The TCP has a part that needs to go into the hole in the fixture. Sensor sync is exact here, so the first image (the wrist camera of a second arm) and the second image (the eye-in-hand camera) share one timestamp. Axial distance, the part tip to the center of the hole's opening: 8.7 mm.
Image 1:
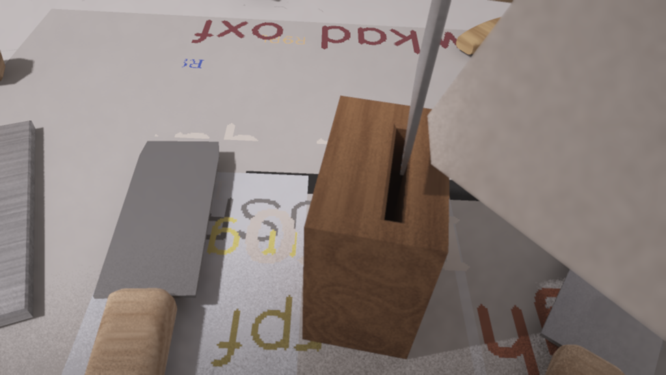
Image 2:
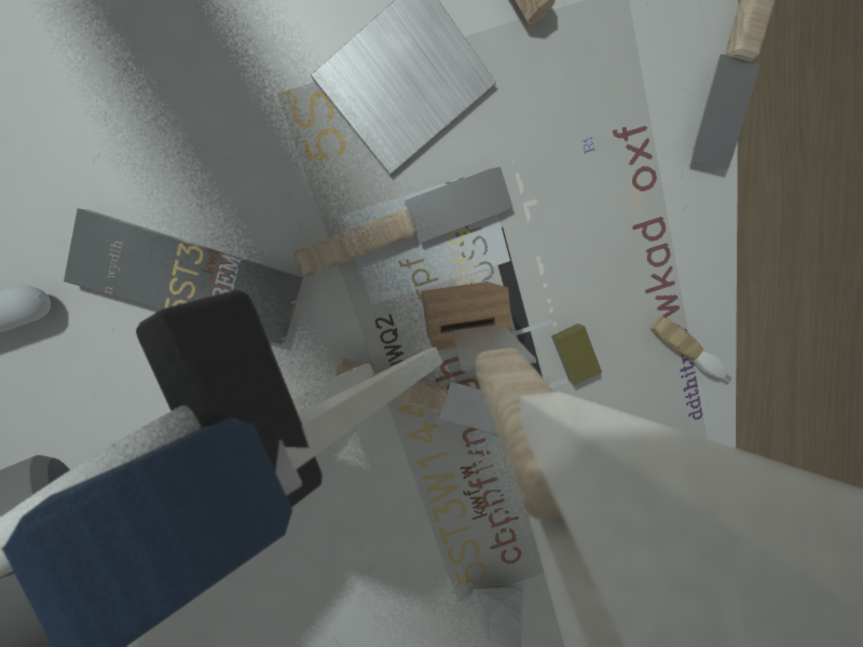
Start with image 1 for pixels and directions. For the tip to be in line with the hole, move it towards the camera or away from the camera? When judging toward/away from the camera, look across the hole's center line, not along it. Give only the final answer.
towards
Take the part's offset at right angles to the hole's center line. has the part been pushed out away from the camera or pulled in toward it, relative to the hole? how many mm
pushed out away from the camera, 3.1 mm
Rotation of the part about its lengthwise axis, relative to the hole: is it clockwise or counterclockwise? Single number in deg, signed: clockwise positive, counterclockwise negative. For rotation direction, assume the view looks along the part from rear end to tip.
1.1
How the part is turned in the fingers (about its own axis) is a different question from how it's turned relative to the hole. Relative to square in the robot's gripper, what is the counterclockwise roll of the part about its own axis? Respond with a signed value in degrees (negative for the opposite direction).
0.0
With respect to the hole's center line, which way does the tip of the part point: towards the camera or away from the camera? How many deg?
away, 4.5°
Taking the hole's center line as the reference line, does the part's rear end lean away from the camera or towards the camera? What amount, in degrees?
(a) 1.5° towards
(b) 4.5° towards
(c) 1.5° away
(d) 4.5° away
b
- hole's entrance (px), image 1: x=400, y=168
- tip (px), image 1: x=408, y=131
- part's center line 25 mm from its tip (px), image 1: x=431, y=33
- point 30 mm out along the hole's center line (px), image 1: x=425, y=53
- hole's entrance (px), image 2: x=468, y=326
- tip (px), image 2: x=477, y=328
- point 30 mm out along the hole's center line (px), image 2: x=479, y=337
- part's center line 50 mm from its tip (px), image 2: x=492, y=354
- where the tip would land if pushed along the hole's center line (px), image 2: x=474, y=325
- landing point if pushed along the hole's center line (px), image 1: x=401, y=159
